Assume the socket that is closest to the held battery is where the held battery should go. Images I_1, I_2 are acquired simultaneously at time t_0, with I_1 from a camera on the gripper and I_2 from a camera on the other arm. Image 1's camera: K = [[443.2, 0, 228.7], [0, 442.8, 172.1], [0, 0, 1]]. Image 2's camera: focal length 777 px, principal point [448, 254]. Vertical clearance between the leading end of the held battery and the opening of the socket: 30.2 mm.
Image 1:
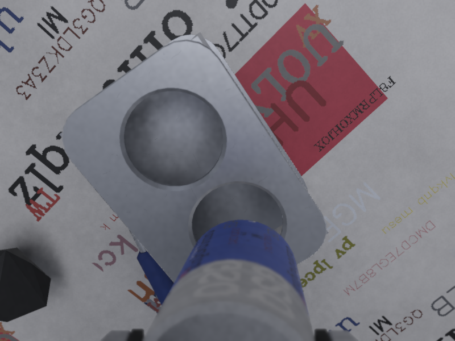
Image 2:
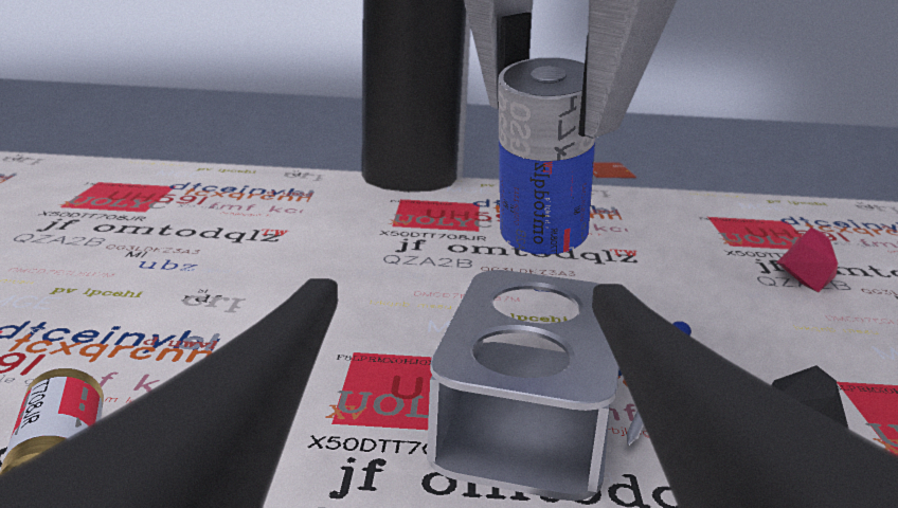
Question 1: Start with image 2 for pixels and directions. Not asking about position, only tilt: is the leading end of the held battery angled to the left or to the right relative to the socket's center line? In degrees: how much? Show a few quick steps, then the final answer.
Leading end at [544, 229]
50 mm back along its center line: [547, 107]
If it were straight, that would be at [557, 95]
The difference has a component of 8.5 px to the left
At about 2.94 px/mm, that's 8.5 / 2.94 = 2.9 mm
Its rear end leans asin(2.9 / 50) = 3° that way, so its leading end points to the right
Answer: Right, 3 deg
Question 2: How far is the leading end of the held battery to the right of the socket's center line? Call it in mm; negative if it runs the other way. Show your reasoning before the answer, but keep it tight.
Leading end at [544, 229], socket at [536, 301]
Gap along the axis ≈ 30.2 mm
Pushed straight in, it lands at [536, 301]
Its miss has a component of 0.6 px to the right
Scale that way ≈ 2.59 px/mm
Offset = 0.6 / 2.59 = 0.2 mm
Answer: 0.2
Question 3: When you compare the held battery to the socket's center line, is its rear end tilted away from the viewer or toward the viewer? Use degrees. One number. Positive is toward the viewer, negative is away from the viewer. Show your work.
If it were straight, the held battery would be seen about 70° from end-on
It's seen about 55° from end-on
Its rear end leans 70 - 55 = 15° toward the viewer, so its leading end points away from the viewer
Answer: 15
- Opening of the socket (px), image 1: [237, 227]
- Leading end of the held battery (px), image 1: [242, 273]
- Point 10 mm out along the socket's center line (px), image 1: [239, 240]
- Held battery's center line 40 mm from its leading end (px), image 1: [233, 337]
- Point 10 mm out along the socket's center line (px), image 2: [538, 278]
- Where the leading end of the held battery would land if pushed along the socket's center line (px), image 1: [236, 227]
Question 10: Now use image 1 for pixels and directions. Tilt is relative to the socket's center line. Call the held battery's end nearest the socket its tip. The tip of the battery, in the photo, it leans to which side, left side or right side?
right
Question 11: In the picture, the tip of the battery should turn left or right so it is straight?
left
